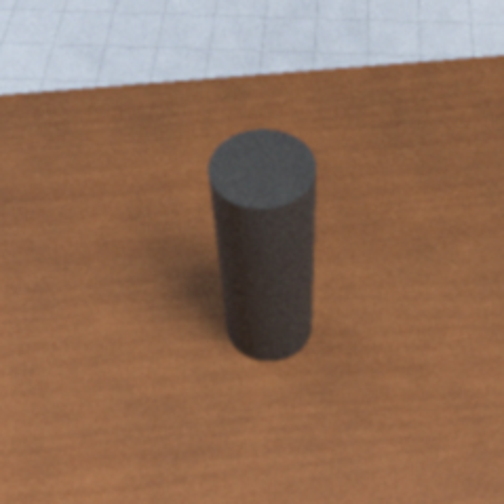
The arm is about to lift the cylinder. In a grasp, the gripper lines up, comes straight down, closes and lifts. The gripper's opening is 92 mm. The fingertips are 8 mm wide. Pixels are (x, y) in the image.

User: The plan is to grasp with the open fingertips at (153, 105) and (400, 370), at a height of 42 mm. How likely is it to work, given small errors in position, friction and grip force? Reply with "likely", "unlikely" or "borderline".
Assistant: likely
